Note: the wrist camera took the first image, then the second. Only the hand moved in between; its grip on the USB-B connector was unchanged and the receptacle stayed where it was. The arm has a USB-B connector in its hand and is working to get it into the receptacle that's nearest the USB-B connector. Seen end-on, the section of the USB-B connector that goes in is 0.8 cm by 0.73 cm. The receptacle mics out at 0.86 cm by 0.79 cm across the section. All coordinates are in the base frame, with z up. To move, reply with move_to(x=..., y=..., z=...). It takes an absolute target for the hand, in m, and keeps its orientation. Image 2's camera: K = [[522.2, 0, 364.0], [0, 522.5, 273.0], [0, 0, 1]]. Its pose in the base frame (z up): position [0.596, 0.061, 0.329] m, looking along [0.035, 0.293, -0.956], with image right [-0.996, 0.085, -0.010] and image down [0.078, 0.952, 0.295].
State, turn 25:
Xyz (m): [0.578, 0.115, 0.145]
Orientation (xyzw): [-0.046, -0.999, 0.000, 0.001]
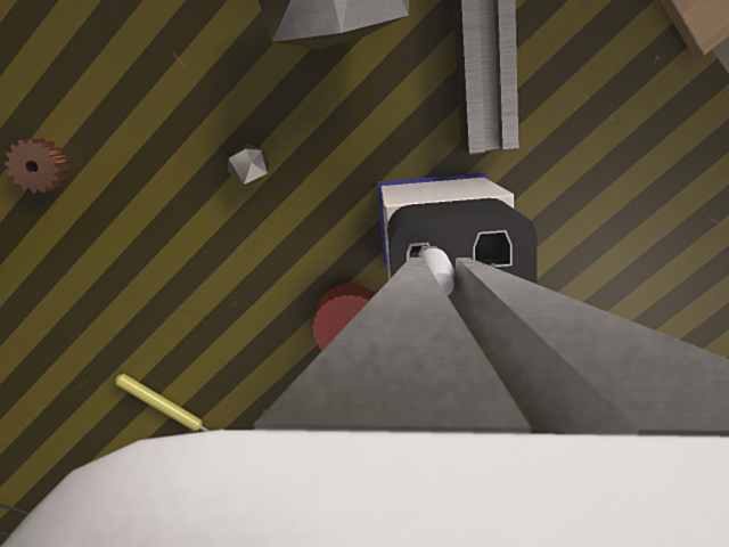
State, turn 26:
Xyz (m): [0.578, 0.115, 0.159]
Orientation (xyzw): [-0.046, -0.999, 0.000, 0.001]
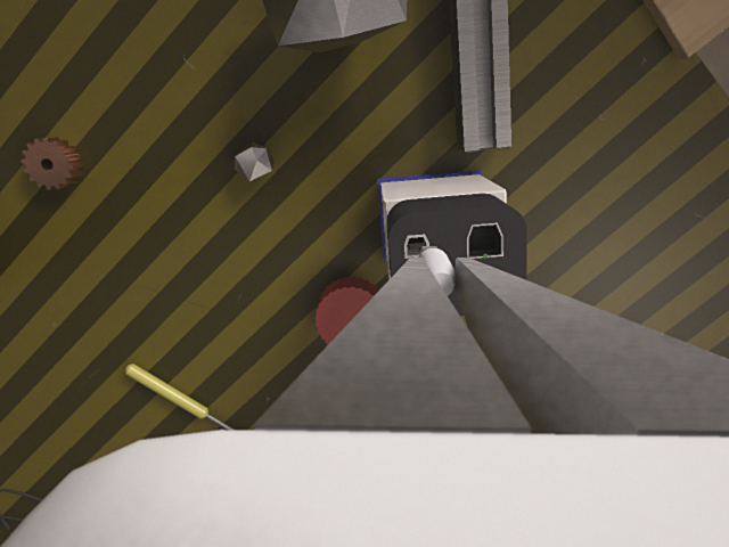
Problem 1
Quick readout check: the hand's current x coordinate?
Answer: 0.578 m
